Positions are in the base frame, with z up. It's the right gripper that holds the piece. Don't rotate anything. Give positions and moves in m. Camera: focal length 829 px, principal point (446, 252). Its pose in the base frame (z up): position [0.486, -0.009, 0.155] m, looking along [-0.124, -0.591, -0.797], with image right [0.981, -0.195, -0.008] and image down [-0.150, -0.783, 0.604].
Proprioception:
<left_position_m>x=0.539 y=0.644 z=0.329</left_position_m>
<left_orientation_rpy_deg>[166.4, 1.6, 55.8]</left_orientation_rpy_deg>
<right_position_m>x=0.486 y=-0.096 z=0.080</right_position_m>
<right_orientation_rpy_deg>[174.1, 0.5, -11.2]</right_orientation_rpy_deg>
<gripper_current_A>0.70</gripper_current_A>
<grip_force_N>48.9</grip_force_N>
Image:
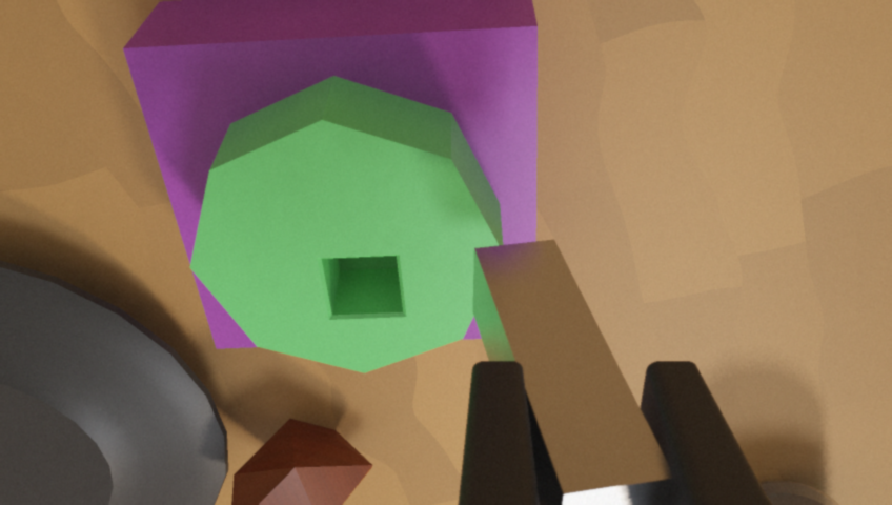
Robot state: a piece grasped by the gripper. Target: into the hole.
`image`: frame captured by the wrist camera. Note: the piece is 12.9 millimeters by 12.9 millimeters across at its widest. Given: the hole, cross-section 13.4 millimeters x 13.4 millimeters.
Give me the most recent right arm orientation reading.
[174.1, 0.5, -11.2]
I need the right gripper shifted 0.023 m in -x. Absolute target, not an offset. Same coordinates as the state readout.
x=0.463 y=-0.096 z=0.080
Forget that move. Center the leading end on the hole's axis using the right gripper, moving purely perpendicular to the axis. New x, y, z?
x=0.458 y=-0.104 z=0.080
